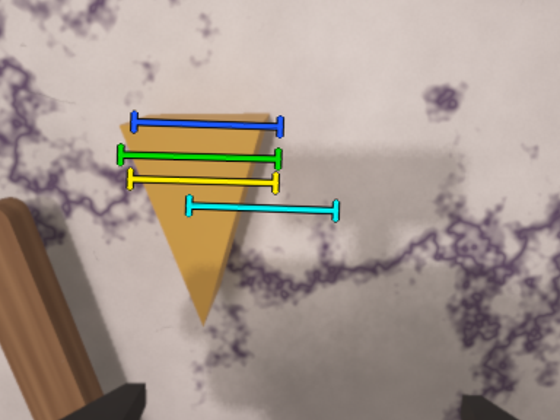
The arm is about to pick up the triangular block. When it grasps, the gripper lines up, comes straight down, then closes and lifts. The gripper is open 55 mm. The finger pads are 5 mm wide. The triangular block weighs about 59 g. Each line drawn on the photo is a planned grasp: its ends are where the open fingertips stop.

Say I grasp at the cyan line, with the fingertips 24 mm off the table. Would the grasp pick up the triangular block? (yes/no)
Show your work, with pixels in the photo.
Open fingertips: (189, 205) and (335, 210)
Way in: a finger hits the triangular block at (176, 219).
Answer: no
